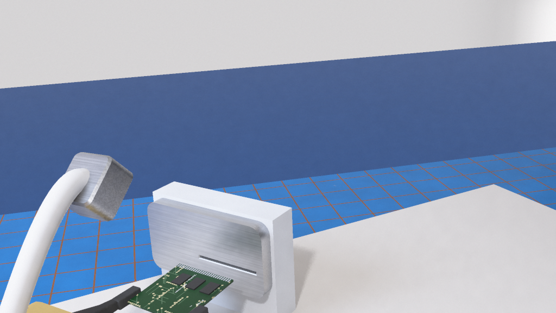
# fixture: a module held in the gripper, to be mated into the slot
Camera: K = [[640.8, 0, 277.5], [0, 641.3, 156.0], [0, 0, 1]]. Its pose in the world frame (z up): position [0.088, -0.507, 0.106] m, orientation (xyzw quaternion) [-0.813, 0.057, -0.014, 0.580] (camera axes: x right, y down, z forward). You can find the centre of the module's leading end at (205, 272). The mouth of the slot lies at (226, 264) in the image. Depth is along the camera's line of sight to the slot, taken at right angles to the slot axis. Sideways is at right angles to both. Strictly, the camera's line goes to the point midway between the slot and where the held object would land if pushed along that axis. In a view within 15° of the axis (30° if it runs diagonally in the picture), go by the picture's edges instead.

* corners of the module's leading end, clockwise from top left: (180, 263), (232, 279), (233, 281), (181, 265)
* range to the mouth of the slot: 49.2 cm
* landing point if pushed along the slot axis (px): (222, 260)
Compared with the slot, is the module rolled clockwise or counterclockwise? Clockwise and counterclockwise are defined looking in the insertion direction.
counterclockwise
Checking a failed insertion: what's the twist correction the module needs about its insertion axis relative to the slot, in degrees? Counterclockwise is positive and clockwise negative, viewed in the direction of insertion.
-3°
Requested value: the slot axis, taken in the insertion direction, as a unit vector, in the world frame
[0.64, 0.77, 0.00]
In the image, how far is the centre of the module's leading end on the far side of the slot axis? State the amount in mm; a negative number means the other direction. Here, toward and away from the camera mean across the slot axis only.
1.2
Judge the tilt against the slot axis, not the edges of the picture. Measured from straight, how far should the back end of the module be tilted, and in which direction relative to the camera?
6°, toward the camera
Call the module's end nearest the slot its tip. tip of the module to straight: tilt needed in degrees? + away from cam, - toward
+6°
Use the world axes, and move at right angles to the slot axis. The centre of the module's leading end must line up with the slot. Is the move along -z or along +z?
-z
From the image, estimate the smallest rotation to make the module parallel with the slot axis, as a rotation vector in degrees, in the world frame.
[-5, 4, 3]
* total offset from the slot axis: 4.4 mm
